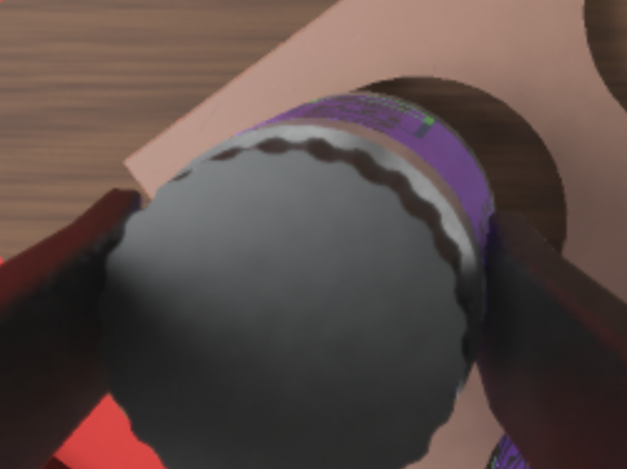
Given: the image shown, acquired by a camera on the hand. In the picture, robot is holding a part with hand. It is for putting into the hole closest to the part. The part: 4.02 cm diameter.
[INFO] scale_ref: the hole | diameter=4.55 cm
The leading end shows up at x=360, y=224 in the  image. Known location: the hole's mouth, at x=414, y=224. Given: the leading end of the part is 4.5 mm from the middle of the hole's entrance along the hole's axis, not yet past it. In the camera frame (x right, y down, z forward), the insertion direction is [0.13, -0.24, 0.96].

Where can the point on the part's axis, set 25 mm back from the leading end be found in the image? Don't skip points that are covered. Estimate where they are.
x=336, y=256
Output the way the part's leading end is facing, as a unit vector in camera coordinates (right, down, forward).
[0.25, -0.16, 0.95]
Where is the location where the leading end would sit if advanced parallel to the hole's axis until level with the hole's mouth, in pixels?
x=360, y=217
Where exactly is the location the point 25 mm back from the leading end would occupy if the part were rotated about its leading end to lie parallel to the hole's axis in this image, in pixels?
x=358, y=271
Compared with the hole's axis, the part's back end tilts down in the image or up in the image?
Up
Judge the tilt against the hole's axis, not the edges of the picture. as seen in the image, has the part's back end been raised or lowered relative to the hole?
it's been raised.
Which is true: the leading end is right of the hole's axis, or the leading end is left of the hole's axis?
Left
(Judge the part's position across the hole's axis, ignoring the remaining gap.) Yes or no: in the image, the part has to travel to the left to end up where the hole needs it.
No
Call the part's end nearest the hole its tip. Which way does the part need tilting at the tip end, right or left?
Left
